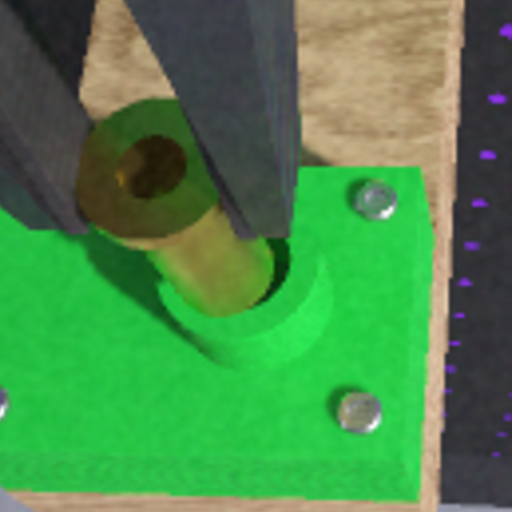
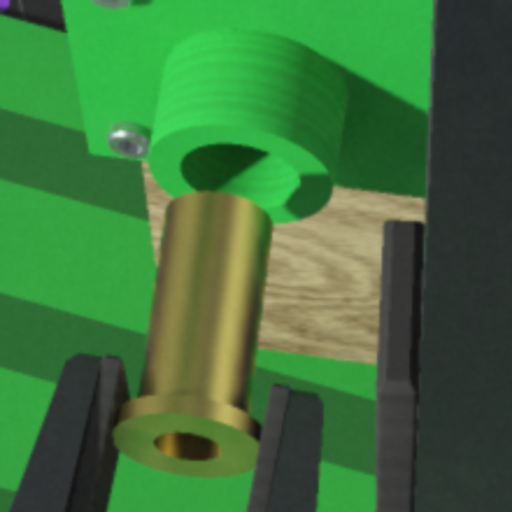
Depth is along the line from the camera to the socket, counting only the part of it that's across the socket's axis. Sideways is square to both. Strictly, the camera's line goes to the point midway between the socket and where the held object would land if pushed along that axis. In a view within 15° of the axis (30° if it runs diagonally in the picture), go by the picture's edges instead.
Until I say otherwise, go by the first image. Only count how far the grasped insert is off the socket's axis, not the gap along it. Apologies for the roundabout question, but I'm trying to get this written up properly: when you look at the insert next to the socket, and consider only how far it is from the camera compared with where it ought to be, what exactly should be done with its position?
Move it farther from the camera
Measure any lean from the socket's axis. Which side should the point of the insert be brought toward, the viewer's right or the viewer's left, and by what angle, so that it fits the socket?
The viewer's left, 2.4°
